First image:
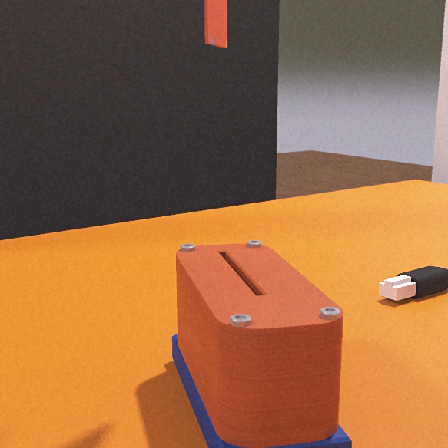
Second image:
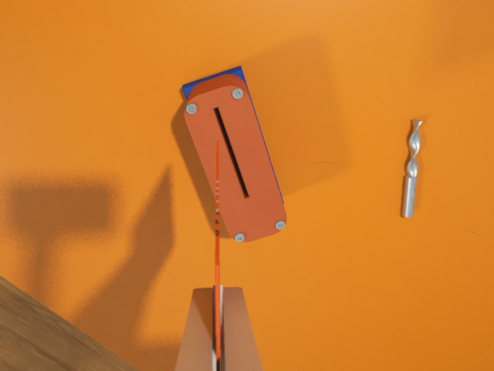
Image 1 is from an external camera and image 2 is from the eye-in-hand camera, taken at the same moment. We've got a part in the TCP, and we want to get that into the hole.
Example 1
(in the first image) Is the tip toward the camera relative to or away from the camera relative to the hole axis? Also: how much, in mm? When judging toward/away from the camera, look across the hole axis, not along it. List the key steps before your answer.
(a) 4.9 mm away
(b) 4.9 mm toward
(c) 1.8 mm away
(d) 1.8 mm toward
The first image: tip at (217, 46), hole at (239, 270)
The second image: tip at (218, 204), hole at (232, 155)
Let g be the gap along the axis, d the offset away from the first image's camera, and s the offset to the right in the first image
s ≈ -7.2 mm
In the first image it looks 71.0 mm out along the axis: 0.96 g + 0.27 d = 71.0
In the second image it looks 19.5 mm out along the axis: 0.33 g - 0.94 d - 0.02 s = 19.5
Solving: g = 72.6 mm, d = 4.9 mm
Answer: a
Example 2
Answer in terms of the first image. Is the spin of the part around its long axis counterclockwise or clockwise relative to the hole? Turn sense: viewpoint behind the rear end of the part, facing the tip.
Clockwise
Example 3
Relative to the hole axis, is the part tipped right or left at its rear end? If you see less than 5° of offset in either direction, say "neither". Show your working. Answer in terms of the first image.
Tip at (217, 46)
10 mm back along its center line: (217, 12)
If it were straight, that would be at (217, 12)
The difference has a component of 0.0 px left
At about 3.2 px/mm, that's 0.0 / 3.2 = 0.0 mm
Its rear end leans asin(0.0 / 10) = 0° that way
Answer: neither
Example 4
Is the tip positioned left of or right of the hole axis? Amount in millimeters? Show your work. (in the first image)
Tip at (217, 46), hole at (239, 270)
Gap along the axis ≈ 72.4 mm
Pushed straight in, it lands at (218, 266)
Its miss has a component of 21.1 px left
Scale that way ≈ 2.93 px/mm
Offset = 21.1 / 2.93 = 7.2 mm
Answer: Left, 7.2 mm
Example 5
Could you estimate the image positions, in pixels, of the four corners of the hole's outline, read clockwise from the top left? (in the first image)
(218, 250), (225, 250), (265, 294), (257, 295)
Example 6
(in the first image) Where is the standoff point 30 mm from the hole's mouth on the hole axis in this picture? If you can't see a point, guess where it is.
(239, 182)
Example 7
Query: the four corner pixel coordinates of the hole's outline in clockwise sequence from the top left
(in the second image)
(213, 109), (217, 107), (249, 197), (245, 198)
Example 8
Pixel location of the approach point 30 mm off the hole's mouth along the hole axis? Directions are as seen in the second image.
(233, 175)
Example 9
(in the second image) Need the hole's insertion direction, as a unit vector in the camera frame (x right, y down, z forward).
[-0.06, -0.41, 0.91]
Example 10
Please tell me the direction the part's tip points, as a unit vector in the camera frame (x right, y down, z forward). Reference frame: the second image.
[-0.06, -0.41, 0.91]
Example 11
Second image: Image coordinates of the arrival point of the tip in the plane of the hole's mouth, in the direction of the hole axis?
(218, 148)
